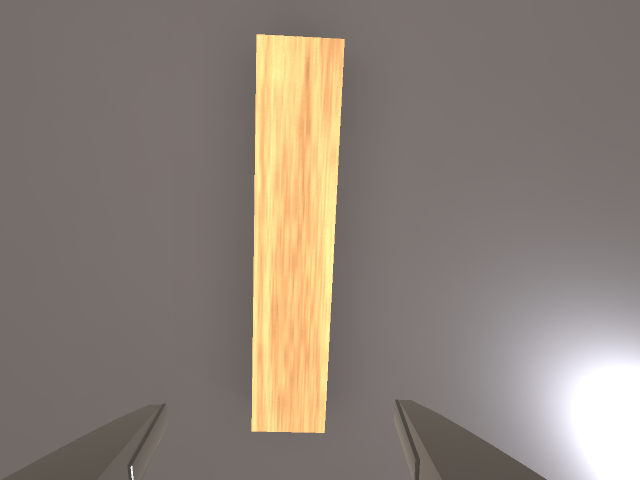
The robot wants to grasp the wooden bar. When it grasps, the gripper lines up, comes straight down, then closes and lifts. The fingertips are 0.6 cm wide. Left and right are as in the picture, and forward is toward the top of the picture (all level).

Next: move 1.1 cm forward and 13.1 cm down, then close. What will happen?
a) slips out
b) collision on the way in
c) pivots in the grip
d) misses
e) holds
e
